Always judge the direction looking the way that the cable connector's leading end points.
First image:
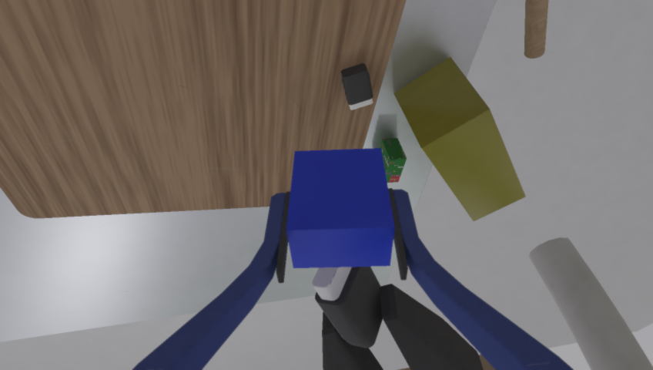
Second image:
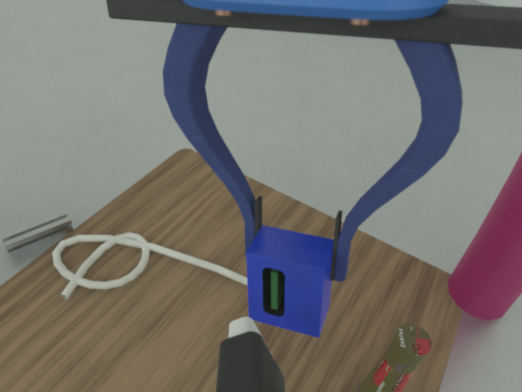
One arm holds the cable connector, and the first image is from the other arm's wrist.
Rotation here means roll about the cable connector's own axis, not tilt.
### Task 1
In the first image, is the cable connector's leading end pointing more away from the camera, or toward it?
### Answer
toward

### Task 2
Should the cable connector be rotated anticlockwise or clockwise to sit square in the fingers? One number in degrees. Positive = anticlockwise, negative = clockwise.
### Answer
-23

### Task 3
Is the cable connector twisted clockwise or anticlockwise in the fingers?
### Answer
anticlockwise
